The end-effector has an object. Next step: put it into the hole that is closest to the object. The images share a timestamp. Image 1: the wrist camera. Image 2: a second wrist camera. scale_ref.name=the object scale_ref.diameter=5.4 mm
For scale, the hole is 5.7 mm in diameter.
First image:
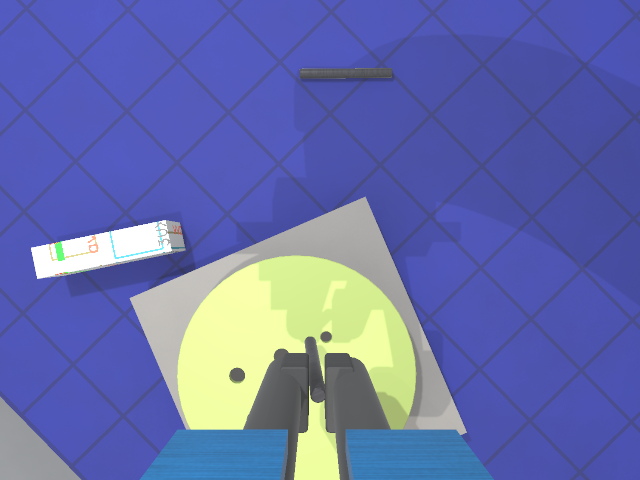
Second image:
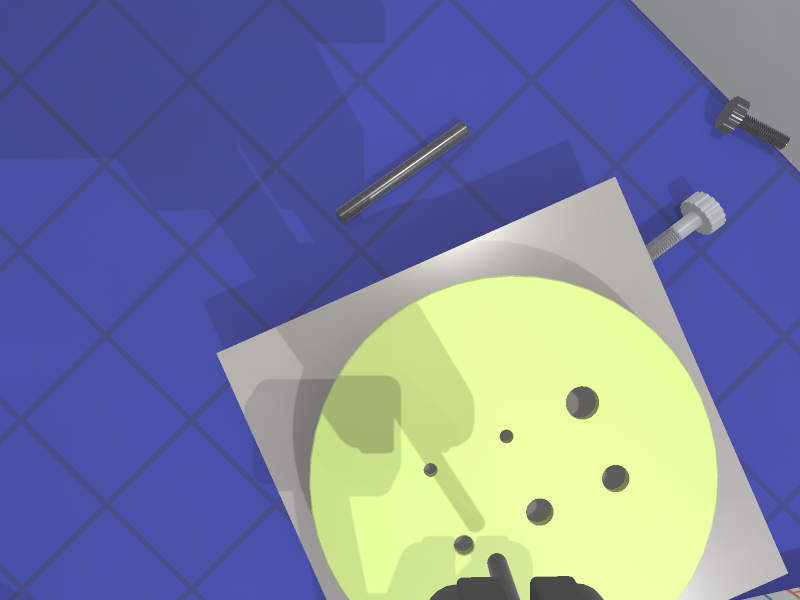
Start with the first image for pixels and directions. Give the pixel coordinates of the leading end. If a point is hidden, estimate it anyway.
[310, 341]
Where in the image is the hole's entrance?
[326, 337]
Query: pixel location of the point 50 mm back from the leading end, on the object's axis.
[317, 389]
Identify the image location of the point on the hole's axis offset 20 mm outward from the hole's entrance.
[327, 347]
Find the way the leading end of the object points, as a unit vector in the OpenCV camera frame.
[-0.07, -0.10, 0.99]
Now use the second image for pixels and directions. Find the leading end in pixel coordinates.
[497, 562]
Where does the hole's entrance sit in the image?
[464, 545]
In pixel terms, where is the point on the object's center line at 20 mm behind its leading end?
[505, 591]
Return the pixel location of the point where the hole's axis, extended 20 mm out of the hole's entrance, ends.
[473, 578]
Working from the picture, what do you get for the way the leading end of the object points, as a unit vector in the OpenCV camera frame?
[0.06, 0.09, 0.99]
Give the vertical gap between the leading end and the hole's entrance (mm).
10.6 mm
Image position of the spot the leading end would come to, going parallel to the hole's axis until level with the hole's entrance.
[490, 546]
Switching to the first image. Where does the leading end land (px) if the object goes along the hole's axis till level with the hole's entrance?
[310, 336]
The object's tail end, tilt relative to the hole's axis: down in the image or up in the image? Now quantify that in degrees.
Down, 5.7°
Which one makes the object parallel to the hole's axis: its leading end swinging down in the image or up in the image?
Down
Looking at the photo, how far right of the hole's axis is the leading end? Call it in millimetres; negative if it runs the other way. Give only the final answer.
-7.7
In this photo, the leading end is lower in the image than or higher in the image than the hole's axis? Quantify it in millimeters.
Higher, 0.4 mm
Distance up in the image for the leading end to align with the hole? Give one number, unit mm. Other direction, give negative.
-0.4
